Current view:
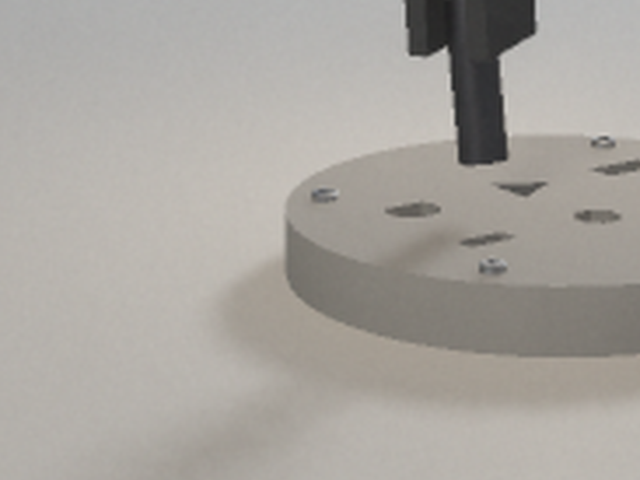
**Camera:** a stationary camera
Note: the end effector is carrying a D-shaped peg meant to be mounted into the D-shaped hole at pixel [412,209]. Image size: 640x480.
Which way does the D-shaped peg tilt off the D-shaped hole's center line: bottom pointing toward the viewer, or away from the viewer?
Toward

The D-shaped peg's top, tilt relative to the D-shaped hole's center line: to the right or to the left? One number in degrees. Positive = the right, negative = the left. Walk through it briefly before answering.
Bottom at [482, 161]
10 mm back along its center line: [477, 111]
If it were straight, that would be at [482, 112]
The difference has a component of 4.5 px to the left
At about 4.99 px/mm, that's 4.5 / 4.99 = 0.9 mm
Its top leans asin(0.9 / 10) = 5° that way, so its bottom points to the right
Answer: -5

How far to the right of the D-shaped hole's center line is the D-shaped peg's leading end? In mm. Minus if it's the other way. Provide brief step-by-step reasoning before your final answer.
Bottom at [482, 161], D-shaped hole at [412, 209]
Gap along the axis ≈ 10.0 mm
Pushed straight in, it lands at [482, 209]
Its miss has a component of 70.3 px to the right
Scale that way ≈ 4.96 px/mm
Offset = 70.3 / 4.96 = 14.2 mm
Answer: 14.2
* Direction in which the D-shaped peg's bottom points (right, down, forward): [0.10, 0.99, 0.04]
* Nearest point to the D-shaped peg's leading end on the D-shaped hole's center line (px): [411, 161]
